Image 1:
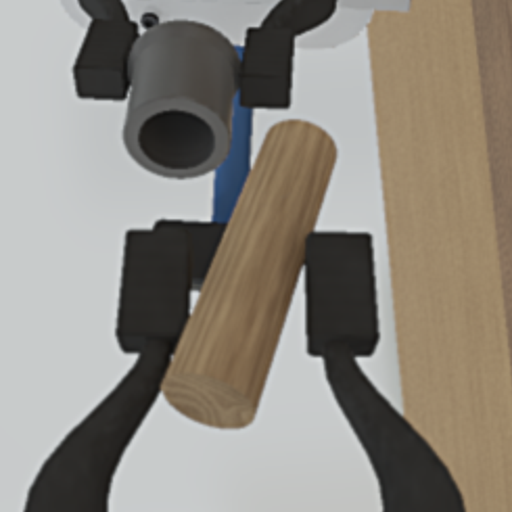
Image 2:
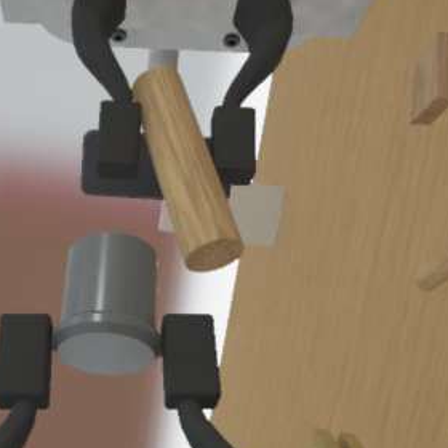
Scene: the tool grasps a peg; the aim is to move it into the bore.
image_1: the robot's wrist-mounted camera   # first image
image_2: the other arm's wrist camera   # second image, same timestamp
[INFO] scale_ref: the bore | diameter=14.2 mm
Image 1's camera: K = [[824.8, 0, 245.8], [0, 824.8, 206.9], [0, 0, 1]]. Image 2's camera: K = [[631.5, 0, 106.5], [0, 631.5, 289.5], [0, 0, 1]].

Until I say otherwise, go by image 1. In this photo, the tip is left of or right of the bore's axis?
right

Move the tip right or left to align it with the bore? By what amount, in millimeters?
left, 23 mm

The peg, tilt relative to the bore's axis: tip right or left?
right

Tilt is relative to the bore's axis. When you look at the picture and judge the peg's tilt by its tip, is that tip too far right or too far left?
The tip is too far right.

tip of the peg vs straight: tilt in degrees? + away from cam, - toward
-2°

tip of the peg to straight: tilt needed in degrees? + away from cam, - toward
+2°

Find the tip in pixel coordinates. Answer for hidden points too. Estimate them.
[300, 148]

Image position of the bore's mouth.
[176, 140]

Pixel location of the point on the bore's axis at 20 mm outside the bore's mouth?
[168, 218]

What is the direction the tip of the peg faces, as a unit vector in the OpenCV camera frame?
[0.28, -0.70, 0.66]

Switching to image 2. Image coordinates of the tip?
[214, 256]

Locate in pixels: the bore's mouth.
[113, 257]

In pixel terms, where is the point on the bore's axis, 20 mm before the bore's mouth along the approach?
[118, 188]

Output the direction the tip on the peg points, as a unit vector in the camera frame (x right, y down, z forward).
[0.20, 0.85, -0.48]

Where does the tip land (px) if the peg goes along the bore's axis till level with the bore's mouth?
[214, 263]

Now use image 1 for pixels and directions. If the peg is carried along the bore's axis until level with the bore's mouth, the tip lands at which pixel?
[300, 141]

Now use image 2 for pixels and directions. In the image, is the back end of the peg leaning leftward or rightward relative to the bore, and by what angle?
Leftward, 15°

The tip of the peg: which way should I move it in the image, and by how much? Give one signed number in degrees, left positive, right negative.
15°
